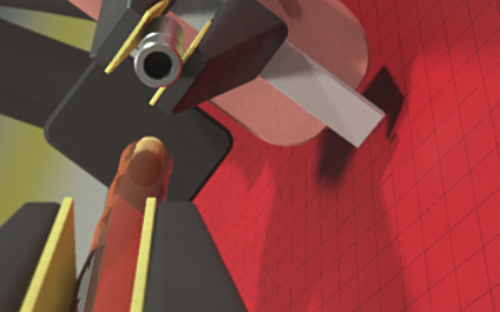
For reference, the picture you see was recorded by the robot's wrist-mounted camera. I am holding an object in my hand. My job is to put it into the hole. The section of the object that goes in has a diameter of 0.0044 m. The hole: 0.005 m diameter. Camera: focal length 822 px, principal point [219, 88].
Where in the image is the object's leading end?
[150, 150]

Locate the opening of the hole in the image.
[158, 65]

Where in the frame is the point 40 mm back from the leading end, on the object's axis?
[112, 290]

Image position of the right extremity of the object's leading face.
[164, 152]

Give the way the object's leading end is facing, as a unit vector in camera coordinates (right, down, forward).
[0.02, -0.29, 0.96]

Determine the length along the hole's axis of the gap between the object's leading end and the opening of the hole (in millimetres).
29 mm

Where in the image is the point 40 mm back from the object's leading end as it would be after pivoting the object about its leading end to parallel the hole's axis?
[129, 290]

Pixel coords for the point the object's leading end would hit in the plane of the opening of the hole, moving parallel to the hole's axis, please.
[159, 91]

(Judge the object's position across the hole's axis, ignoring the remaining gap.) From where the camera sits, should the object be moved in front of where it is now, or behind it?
in front

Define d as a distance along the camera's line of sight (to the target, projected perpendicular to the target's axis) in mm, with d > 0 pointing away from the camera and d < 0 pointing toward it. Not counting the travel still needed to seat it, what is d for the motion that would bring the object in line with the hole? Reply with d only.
-5

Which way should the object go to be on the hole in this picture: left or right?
left
